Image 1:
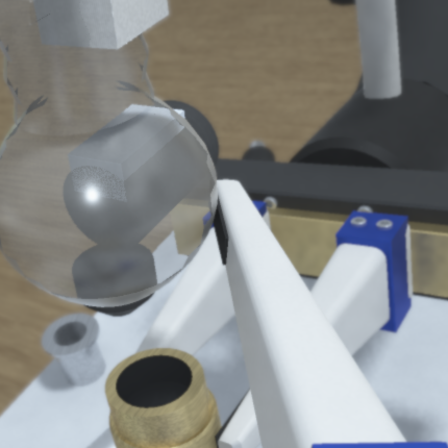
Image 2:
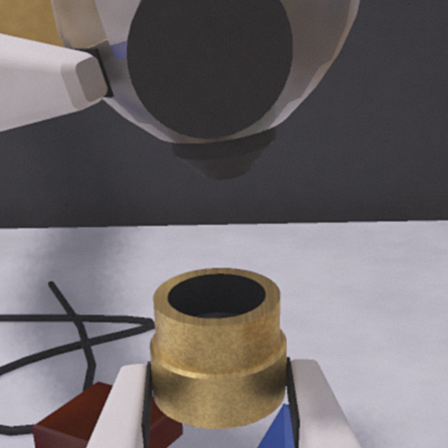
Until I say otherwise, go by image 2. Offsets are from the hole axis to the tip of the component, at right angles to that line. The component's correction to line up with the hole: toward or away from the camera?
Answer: Toward

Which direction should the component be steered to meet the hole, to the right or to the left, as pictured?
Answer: It should be steered to the left.

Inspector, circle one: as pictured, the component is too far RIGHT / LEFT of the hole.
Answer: Right

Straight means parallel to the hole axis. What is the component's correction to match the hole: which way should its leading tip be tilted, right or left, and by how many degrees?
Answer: Left, 6 degrees

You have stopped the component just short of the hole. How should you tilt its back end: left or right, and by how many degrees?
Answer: Right, 6°
